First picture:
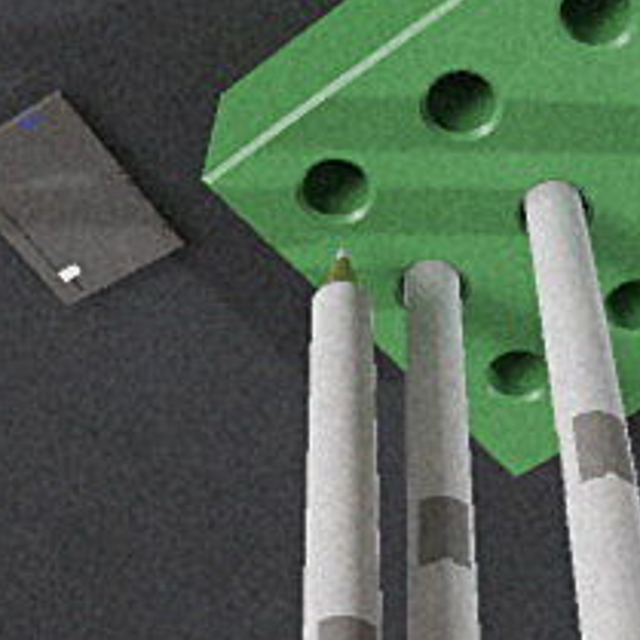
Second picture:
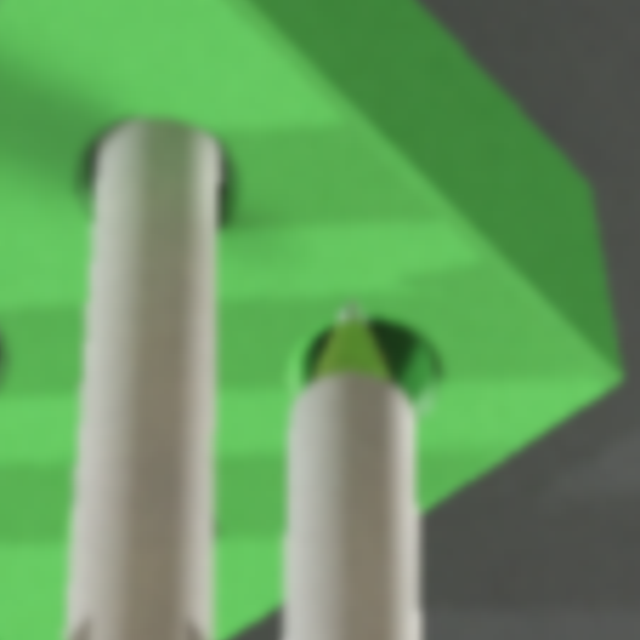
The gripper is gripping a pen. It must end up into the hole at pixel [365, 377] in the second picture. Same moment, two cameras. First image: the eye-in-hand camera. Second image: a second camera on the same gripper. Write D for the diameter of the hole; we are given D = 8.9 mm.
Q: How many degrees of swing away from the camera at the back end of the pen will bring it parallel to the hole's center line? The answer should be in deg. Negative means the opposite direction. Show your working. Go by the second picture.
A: If it were straight, the pen would be seen about 37° from end-on
It's seen about 36° from end-on
Its back end leans 37 - 36 = 1° closer to the camera, so its leading end points farther from the camera
So: 1
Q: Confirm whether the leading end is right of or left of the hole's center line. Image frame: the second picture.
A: Left
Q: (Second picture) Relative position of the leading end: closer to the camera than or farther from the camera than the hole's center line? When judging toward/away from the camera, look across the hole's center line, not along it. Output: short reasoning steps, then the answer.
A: The second picture: leading end at (351, 304), hole at (365, 377)
The first picture: leading end at (342, 250), hole at (335, 191)
Let g be the gap along the axis, d the offset away from the second picture's camera, and s the offset to the right in the second picture
s ≈ -0.7 mm
In the second picture it looks -4.7 mm out along the axis: 0.62 g + 0.79 d = -4.7
In the first picture it looks 7.7 mm out along the axis: 0.54 g - 0.84 d + 0.09 s = 7.7
Solving: g = 2.3 mm, d = -7.8 mm
So: Closer
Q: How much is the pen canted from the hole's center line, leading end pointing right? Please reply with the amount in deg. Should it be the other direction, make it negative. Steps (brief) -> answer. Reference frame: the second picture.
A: Leading end at (351, 304)
20 mm back along its center line: (351, 509)
If it were straight, that would be at (362, 509)
The difference has a component of 10.5 px left
At about 16.93 px/mm, that's 10.5 / 16.93 = 0.6 mm
Its back end leans asin(0.6 / 20) = 2° that way, so its leading end points right
So: 2
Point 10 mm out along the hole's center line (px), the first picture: (332, 235)
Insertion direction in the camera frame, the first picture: [0.03, -0.67, 0.74]
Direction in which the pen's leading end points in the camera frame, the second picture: [0.00, -0.67, 0.74]
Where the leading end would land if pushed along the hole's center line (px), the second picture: (350, 283)
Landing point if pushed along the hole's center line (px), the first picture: (343, 240)
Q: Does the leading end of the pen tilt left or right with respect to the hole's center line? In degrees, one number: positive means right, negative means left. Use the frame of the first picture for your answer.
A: -2
